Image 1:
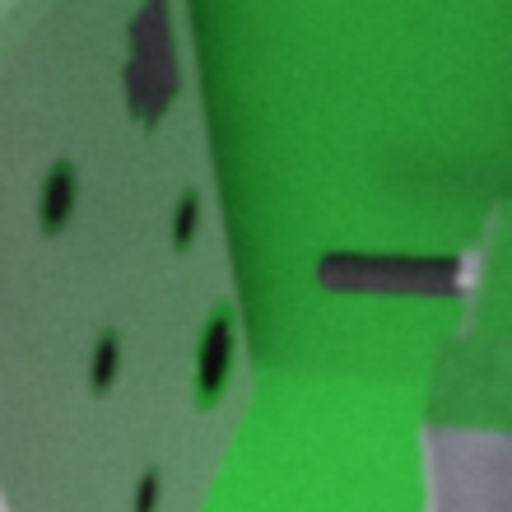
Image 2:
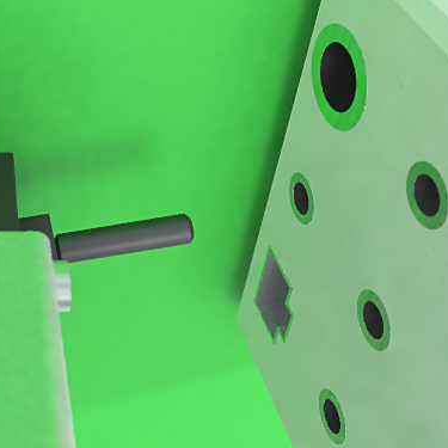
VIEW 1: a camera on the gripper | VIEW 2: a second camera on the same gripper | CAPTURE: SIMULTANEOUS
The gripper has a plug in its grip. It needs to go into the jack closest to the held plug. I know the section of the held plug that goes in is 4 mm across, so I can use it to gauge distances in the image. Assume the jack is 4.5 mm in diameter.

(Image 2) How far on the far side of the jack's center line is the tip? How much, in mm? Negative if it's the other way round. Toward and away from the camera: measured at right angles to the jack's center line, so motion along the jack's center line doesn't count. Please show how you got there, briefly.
Image 2: tip at (191, 227), jack at (301, 198)
Image 1: tip at (322, 271), jack at (185, 220)
Let g be the gap along the axis, d the offset away from image 2's camera, and s the offset downward in image 2
s ≈ 2.2 mm
In image 2 it looks 13.9 mm out along the axis: 0.91 g + 0.41 d = 13.9
In image 1 it looks 2.4 mm across the axis (down is positive): -1.0 d + 0.08 s = 2.4
Solving: g = 16.3 mm, d = -2.2 mm
Answer: -2.2
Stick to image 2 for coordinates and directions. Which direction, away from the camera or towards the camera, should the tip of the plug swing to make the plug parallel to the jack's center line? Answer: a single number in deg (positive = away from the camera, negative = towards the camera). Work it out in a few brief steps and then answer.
Tip at (191, 227)
10 mm back along its center line: (115, 240)
If it were straight, that would be at (116, 236)
The difference has a component of 2.3 px away from the camera
At about 1.74 px/mm, that's 2.3 / 1.74 = 1.3 mm
Its rear end leans asin(1.3 / 10) = 7° that way, so its tip points towards the camera
Answer: 7
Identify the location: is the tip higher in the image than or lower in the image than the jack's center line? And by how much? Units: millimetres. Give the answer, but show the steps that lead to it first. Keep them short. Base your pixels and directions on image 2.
Tip at (191, 227), jack at (301, 198)
Gap along the axis ≈ 16.3 mm
Pushed straight in, it lands at (311, 214)
Its miss has a component of 16.8 px down in the image
Scale that way ≈ 7.6 px/mm
Offset = 16.8 / 7.6 = 2.2 mm
Answer: Lower, 2.2 mm
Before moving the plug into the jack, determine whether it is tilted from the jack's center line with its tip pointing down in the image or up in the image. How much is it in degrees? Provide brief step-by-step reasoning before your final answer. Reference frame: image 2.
Tip at (191, 227)
10 mm back along its center line: (115, 240)
If it were straight, that would be at (116, 236)
The difference has a component of 4.0 px down in the image
At about 7.76 px/mm, that's 4.0 / 7.76 = 0.5 mm
Its rear end leans asin(0.5 / 10) = 3° that way, so its tip points up in the image
Answer: Up, 3 deg
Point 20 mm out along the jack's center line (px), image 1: (367, 255)
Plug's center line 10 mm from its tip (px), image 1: (418, 275)
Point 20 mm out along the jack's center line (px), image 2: (156, 214)
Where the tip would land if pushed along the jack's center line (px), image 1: (173, 242)
